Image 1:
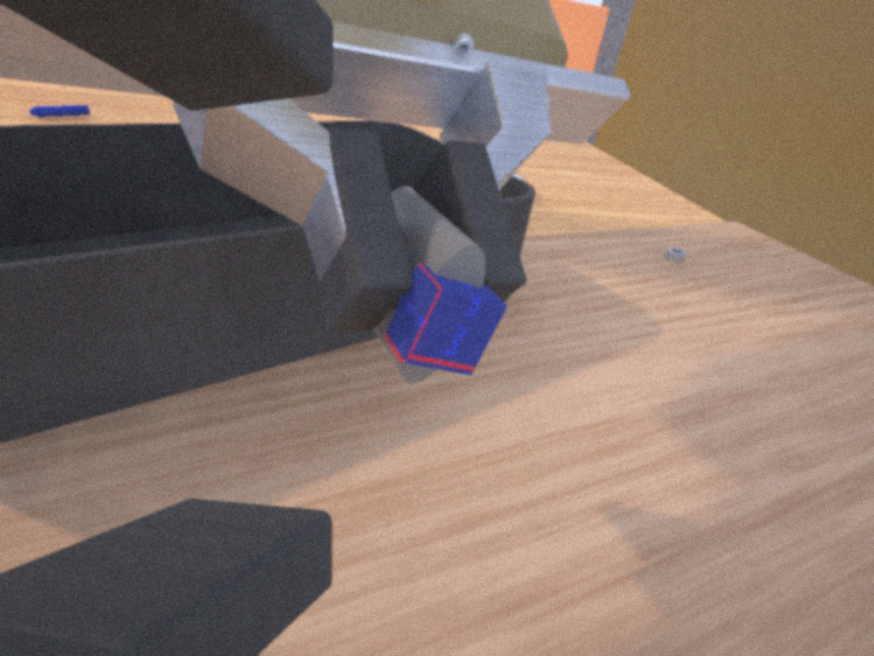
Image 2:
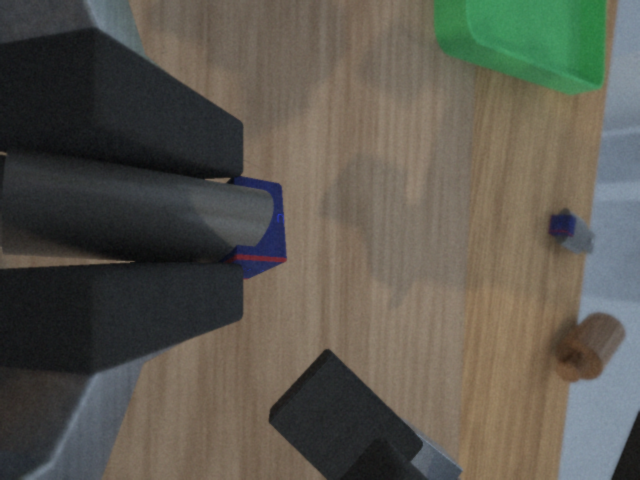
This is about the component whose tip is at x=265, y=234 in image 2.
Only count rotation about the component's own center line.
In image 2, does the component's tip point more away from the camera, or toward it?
Away

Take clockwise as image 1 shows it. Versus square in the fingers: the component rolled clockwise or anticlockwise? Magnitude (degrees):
Clockwise, 15°

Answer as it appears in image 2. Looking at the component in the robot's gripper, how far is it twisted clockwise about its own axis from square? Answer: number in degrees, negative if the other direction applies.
-15

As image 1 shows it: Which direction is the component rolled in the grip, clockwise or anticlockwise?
Clockwise

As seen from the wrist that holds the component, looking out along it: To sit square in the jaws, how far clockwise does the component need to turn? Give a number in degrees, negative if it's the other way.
+15
